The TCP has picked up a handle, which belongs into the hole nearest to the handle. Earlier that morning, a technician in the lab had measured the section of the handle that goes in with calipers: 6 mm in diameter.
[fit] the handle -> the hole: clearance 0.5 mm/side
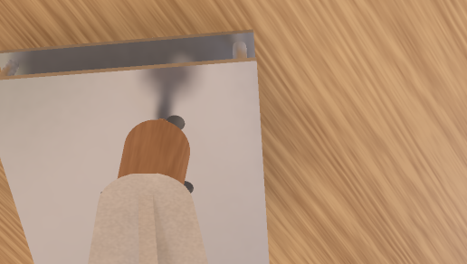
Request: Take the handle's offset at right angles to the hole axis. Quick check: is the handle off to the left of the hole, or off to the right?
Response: It's off to the left.
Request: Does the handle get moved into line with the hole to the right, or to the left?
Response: right
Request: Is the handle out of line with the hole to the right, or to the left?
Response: left
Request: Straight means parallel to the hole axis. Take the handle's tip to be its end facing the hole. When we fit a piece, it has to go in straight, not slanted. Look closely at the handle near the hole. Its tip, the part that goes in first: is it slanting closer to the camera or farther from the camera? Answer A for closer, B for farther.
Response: B
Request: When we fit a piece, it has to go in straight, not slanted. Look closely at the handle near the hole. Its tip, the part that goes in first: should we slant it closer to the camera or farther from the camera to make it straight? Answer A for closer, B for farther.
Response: A
